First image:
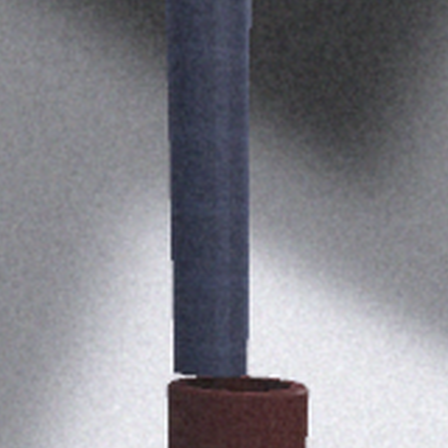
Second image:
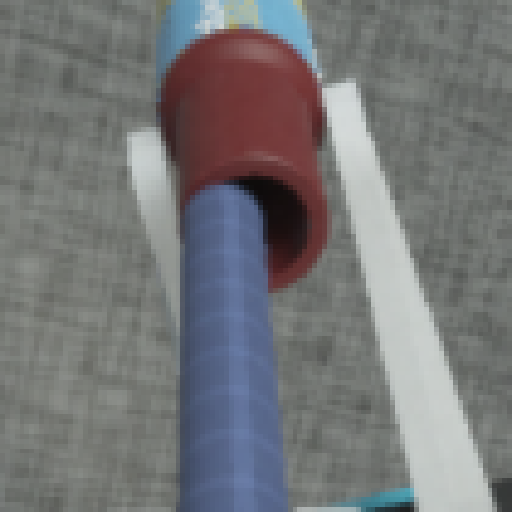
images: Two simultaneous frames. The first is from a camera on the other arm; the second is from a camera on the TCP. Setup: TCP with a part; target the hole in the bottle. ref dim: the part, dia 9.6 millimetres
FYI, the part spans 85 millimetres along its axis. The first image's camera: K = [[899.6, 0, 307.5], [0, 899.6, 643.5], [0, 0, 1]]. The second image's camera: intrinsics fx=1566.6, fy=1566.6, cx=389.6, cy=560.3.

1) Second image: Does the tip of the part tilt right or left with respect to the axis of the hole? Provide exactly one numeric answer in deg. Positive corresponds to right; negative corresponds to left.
1

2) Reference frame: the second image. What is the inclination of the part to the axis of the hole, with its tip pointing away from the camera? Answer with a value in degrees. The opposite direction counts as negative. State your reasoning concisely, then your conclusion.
If it were straight, the part would be seen about 25° from end-on
It's seen about 22° from end-on
Its rear end leans 25 - 22 = 3° towards the camera, so its tip points away from the camera
Answer: 3

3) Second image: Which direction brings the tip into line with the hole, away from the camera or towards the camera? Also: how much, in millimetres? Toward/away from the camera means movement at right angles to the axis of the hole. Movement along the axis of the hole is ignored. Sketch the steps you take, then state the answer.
The second image: tip at [222, 224], hole at [254, 227]
The first image: tip at [211, 373], hole at [238, 384]
Let g be the gap along the axis, d the offset away from the second image's camera, and s the offset to the right in the second image
s ≈ -3.8 mm
In the second image it looks -0.8 mm out along the axis: 0.43 g + 0.9 d + 0.02 s = -0.8
In the first image it looks 1.2 mm out along the axis: 0.99 g - 0.13 d - 0.02 s = 1.2
Solving: g = 1.0 mm, d = -1.3 mm
Answer: 1.3 mm away
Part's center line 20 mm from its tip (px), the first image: [209, 202]
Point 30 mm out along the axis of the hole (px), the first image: [240, 115]
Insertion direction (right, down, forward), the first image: [-0.04, 0.92, 0.40]
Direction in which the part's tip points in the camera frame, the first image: [-0.03, 0.94, 0.35]
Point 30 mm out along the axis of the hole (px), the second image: [268, 351]
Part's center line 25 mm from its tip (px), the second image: [225, 315]
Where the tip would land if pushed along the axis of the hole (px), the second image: [222, 220]
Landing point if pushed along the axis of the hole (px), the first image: [211, 381]
